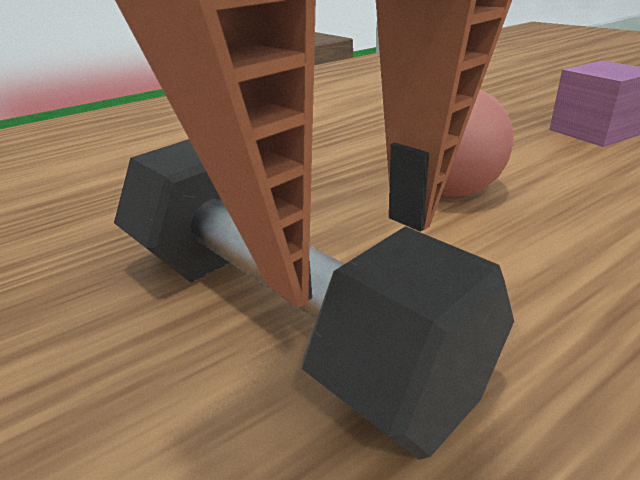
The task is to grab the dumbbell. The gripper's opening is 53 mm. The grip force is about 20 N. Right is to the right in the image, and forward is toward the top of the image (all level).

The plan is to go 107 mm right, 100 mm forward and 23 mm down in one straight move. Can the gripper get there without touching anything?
No
